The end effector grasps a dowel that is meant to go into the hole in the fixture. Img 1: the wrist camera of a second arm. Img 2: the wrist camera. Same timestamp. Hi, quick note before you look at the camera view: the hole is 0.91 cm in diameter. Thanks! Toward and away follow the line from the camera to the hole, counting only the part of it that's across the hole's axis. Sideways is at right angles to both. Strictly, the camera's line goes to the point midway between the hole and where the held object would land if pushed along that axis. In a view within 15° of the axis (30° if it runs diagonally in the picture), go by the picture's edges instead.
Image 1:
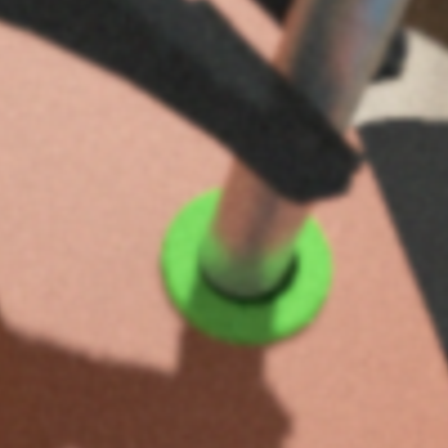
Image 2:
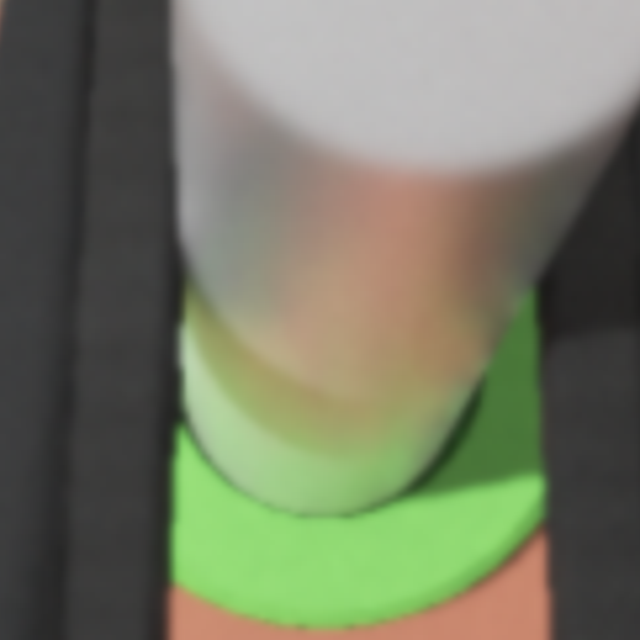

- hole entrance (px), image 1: (248, 260)
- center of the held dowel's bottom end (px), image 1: (242, 255)
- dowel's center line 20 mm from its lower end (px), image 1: (288, 146)
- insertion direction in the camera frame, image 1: [-0.04, 0.36, 0.93]
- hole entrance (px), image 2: (326, 358)
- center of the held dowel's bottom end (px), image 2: (321, 378)
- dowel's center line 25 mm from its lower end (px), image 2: (351, 259)
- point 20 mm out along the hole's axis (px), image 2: (350, 262)
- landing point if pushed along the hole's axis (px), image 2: (321, 379)
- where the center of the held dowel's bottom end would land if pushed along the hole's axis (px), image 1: (242, 256)
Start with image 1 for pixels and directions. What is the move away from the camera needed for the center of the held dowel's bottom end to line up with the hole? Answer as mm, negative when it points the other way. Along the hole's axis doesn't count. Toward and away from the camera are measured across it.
0
